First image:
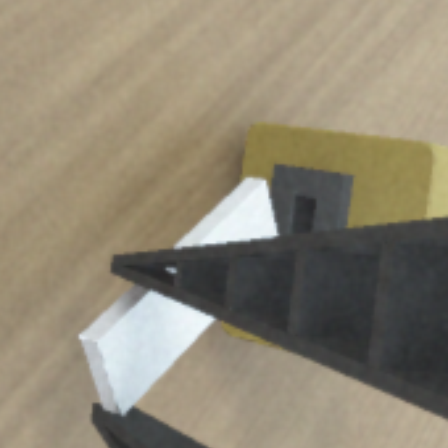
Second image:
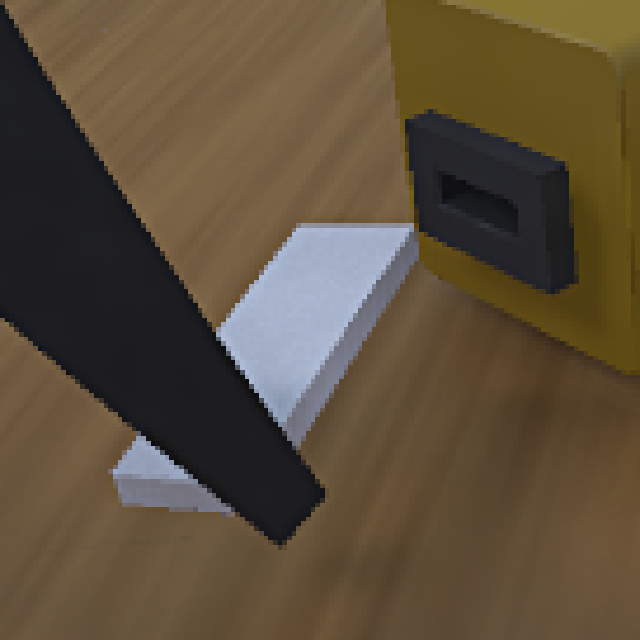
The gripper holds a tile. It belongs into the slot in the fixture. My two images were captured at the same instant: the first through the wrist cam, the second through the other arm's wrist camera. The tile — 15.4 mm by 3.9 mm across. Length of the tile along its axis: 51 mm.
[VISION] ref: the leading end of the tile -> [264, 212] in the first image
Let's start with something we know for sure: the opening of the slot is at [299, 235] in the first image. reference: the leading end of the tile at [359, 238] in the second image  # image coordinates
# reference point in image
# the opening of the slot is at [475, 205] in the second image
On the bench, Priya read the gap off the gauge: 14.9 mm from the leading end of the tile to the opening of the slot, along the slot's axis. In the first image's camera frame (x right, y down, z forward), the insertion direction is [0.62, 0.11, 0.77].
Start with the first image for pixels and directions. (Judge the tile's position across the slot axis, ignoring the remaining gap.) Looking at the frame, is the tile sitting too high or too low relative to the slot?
Too high
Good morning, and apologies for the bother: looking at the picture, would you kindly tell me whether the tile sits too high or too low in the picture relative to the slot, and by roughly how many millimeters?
Too high, by 4 mm
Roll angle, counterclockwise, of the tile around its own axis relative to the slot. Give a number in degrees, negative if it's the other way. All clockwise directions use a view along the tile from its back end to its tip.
1
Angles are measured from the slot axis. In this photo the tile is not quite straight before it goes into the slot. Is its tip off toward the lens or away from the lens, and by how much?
Toward the lens, 7°
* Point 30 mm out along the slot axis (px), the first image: [219, 232]
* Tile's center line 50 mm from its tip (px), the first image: [102, 375]
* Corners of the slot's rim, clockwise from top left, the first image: [294, 195], [314, 198], [303, 277], [283, 273]
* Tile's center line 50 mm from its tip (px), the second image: [183, 492]
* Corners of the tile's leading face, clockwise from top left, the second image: [300, 223], [415, 224], [420, 253], [306, 251]
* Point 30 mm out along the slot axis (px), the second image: [274, 296]
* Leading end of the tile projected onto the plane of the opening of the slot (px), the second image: [454, 196]
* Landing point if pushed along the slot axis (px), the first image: [301, 215]
